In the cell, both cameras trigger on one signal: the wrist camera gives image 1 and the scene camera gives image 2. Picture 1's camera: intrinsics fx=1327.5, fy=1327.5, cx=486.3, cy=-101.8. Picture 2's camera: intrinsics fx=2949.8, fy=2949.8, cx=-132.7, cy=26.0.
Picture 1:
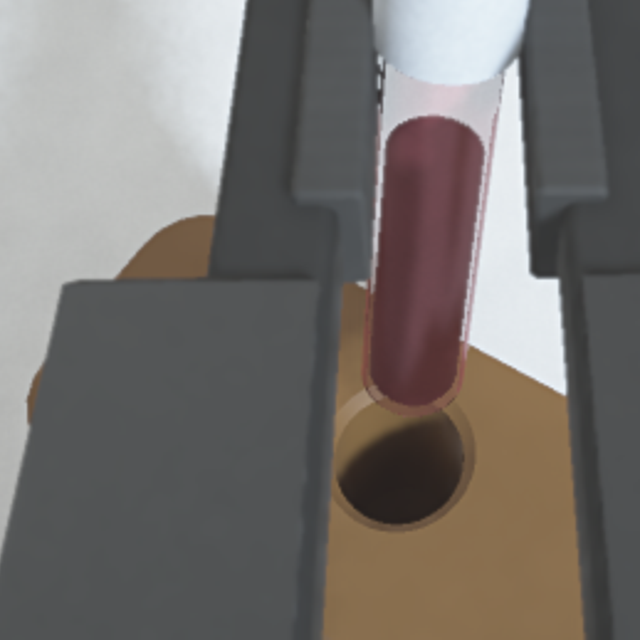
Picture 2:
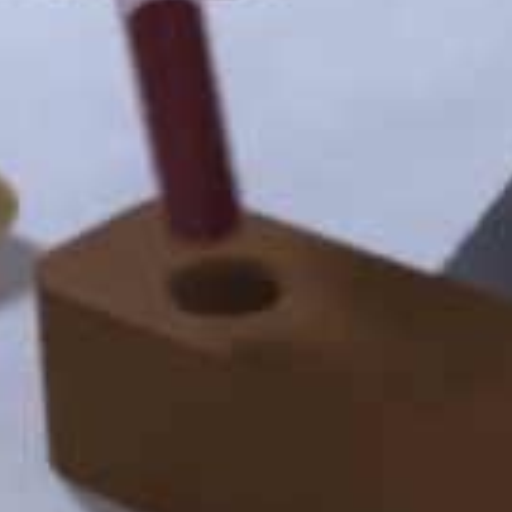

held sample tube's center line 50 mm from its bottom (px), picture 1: (443, 67)
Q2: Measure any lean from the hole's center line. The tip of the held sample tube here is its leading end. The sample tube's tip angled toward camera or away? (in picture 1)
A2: toward
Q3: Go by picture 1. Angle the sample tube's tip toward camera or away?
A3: away
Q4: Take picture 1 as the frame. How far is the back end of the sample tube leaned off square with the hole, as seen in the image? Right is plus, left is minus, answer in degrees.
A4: 6°
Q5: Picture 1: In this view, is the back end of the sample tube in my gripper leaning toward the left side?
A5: No
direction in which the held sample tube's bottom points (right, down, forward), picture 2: [0.22, 0.84, 0.50]
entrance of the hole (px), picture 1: (399, 453)
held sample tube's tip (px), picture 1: (412, 375)
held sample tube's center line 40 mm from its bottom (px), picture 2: (161, 4)
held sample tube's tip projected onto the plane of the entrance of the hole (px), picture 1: (414, 420)
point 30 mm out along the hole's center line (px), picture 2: (218, 108)
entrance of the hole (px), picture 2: (227, 286)
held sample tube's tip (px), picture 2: (206, 228)
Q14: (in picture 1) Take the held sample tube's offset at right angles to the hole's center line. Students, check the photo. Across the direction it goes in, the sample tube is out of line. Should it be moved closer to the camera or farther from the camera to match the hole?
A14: Closer
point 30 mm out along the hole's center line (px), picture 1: (390, 335)
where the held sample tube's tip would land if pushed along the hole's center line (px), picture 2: (209, 299)
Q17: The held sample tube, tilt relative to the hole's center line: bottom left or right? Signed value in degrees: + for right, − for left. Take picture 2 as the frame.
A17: 7
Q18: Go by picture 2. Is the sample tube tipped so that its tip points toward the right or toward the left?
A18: Its tip points toward the right.
